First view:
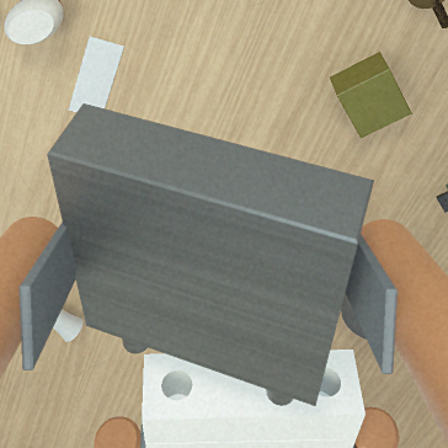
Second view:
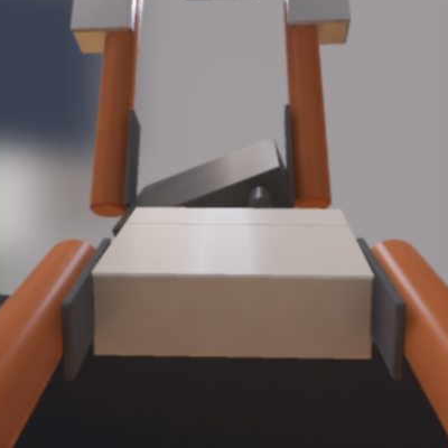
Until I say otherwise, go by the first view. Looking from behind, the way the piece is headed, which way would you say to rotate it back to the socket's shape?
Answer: Counterclockwise.
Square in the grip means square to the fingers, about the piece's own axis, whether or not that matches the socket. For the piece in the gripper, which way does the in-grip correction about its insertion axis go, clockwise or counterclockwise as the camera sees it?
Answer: counterclockwise
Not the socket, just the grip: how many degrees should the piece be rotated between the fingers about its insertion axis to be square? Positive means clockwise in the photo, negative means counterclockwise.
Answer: -20°
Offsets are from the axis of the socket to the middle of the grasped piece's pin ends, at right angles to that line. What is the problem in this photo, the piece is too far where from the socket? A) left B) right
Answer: A
